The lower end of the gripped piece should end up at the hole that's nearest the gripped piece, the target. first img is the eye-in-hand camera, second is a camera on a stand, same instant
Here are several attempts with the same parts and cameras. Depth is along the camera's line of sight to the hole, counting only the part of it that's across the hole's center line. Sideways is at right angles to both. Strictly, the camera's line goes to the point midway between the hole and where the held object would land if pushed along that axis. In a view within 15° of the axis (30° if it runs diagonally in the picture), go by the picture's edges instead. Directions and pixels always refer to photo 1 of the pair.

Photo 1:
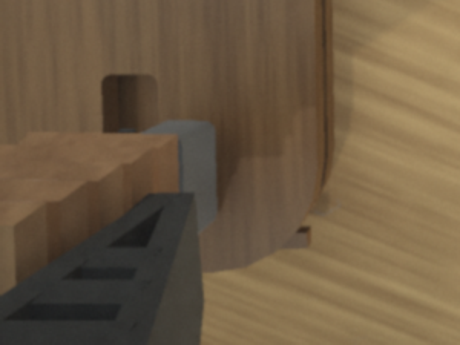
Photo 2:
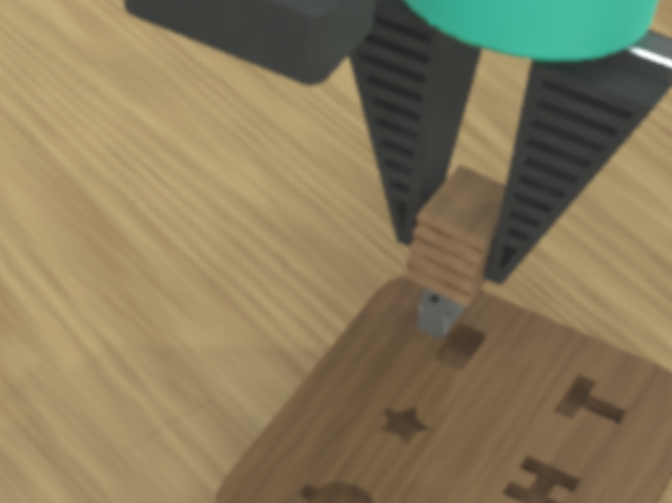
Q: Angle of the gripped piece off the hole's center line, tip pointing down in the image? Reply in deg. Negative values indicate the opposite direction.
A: 2
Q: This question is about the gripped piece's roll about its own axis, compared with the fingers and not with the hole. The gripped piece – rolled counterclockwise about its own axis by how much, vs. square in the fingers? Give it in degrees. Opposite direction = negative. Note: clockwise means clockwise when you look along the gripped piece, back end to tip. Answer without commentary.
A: 0
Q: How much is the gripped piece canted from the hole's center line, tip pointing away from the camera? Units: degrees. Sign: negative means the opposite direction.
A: -3

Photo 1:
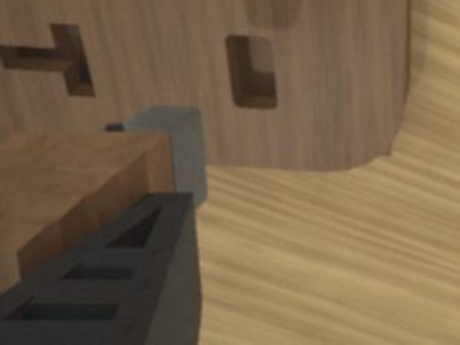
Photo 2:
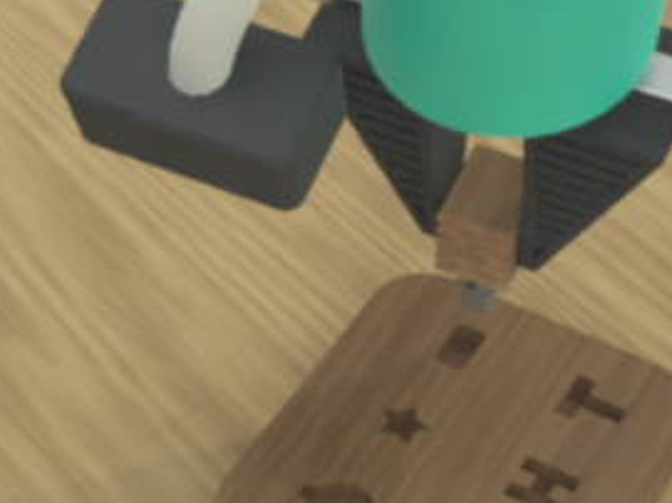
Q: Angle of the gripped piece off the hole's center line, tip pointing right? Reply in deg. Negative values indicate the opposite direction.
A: 9
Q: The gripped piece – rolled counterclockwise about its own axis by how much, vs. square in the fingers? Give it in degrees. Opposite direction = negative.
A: 0
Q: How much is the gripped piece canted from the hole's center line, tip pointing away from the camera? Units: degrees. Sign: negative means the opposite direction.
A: 13
